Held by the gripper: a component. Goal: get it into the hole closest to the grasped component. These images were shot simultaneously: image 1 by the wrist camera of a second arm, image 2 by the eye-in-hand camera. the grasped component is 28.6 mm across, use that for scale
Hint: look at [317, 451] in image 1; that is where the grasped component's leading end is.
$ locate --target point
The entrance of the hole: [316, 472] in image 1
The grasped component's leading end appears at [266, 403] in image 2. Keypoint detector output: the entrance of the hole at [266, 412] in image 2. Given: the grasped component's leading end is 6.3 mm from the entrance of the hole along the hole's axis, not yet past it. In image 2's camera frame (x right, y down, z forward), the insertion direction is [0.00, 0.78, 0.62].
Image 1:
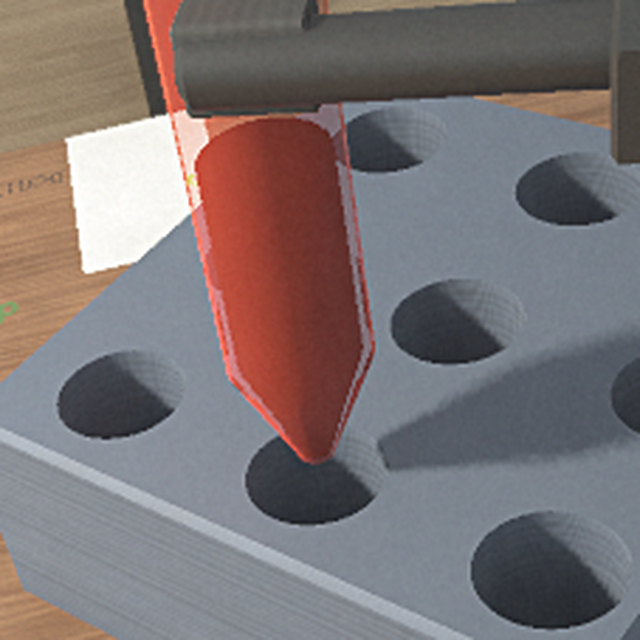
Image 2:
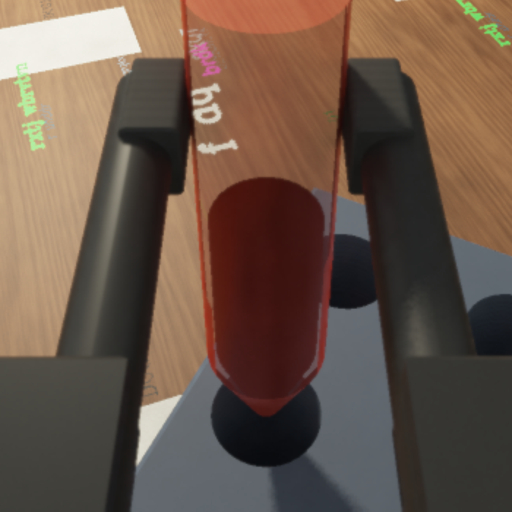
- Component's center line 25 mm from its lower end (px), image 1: [300, 357]
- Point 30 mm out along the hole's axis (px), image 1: [296, 362]
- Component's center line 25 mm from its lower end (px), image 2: [266, 347]
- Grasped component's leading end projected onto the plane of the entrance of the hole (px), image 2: [266, 416]
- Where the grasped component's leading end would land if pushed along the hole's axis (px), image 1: [321, 473]
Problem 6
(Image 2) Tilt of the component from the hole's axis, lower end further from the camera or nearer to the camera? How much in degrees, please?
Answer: 0 degrees
